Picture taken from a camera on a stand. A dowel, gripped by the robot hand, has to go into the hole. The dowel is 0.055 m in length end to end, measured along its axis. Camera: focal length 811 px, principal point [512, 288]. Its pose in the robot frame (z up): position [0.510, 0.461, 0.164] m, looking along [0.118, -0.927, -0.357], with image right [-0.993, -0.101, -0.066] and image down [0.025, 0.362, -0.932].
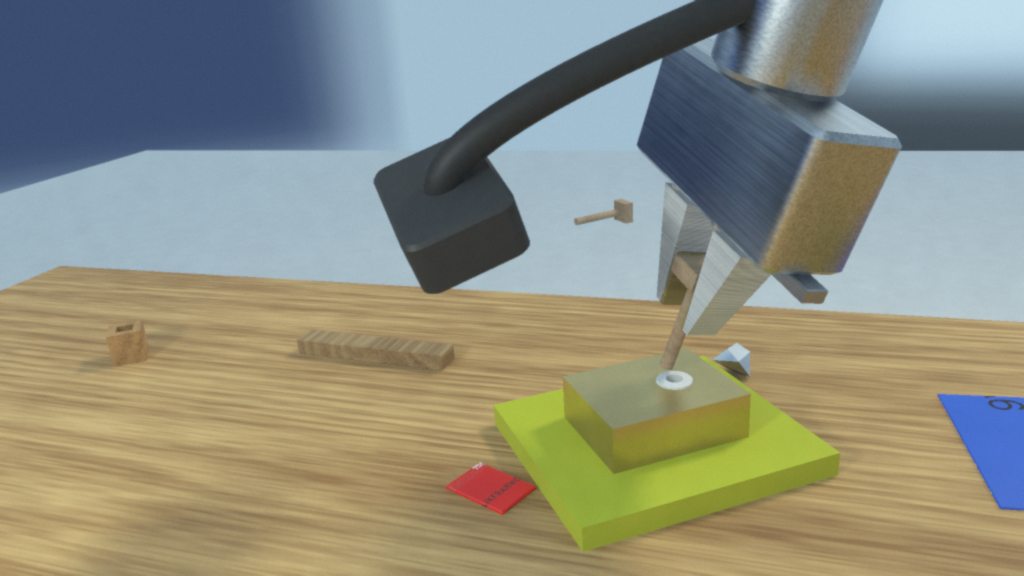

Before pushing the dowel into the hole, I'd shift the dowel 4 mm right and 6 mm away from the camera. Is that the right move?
No. That move goes the wrong way. Swing the dowel's tail end 17° left and 7° away from the camera, pivoting on its tip. Move the dowel 4 mm right and 6 mm toward the camera. Then guide it straight in.
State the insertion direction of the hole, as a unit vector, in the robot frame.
[0.00, 0.00, -1.00]
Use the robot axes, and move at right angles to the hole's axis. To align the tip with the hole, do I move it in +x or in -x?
-x
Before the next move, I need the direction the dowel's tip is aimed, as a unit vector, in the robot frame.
[0.28, -0.14, -0.95]
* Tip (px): [666, 365]
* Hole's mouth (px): [674, 378]
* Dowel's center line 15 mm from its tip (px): [676, 339]
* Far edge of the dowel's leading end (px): [666, 362]
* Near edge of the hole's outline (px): [674, 382]
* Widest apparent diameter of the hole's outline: 18 px
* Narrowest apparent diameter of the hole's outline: 8 px
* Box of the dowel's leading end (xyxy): [659, 361, 673, 370]
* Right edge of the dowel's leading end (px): [673, 367]
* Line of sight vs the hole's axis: 62°
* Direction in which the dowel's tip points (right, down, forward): [-0.20, 0.84, 0.50]
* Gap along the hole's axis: 3 mm
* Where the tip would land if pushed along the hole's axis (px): [666, 371]
